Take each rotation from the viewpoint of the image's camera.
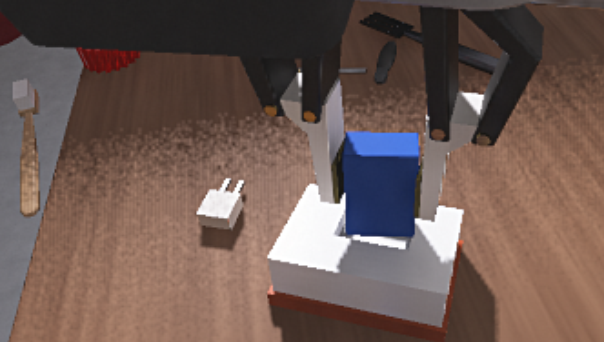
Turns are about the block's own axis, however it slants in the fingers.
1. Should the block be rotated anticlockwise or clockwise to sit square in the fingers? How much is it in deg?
clockwise, 13°
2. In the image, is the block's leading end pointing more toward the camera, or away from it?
away
